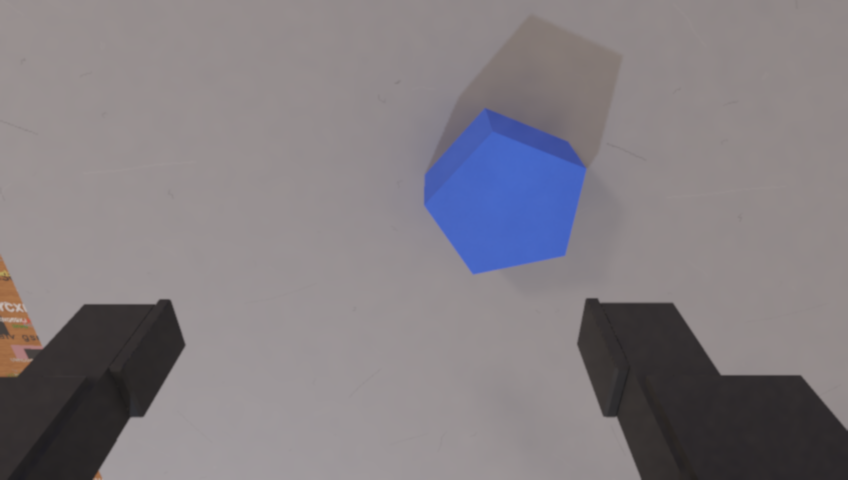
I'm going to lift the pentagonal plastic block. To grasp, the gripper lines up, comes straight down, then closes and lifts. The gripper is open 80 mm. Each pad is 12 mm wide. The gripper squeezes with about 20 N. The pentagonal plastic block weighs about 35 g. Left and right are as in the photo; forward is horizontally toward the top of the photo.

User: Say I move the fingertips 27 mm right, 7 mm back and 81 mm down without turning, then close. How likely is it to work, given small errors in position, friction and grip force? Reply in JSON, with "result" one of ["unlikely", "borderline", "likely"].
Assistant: {"result": "likely"}
